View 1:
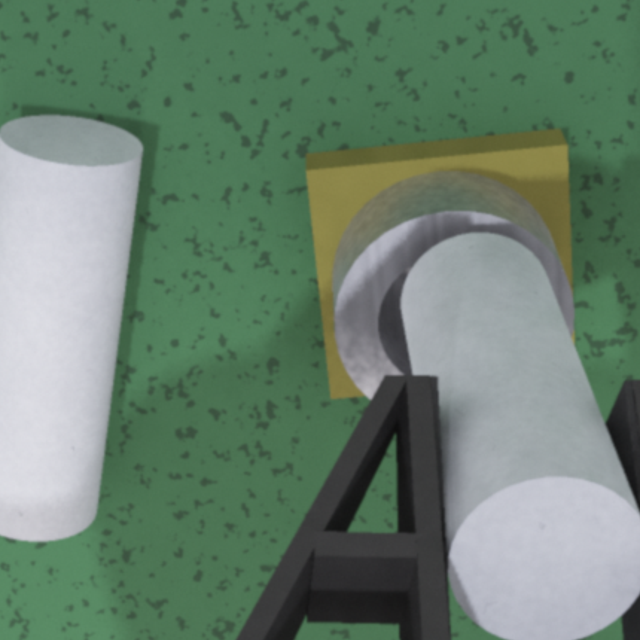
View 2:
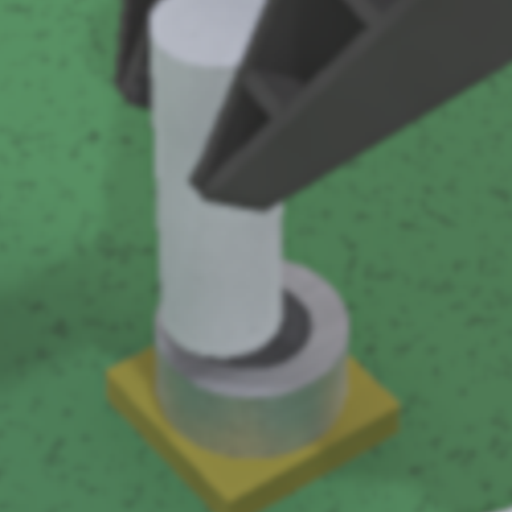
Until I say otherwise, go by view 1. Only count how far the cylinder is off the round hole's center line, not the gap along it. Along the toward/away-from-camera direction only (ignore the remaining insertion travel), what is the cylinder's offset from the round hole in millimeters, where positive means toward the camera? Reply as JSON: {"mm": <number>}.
{"mm": 2.7}
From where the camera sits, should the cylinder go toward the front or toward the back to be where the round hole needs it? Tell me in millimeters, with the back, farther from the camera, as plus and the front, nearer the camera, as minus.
+2.7 mm
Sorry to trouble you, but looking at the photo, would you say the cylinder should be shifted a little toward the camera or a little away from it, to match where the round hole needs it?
away
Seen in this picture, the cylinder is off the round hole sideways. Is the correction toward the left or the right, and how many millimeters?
Toward the left, 2.5 mm
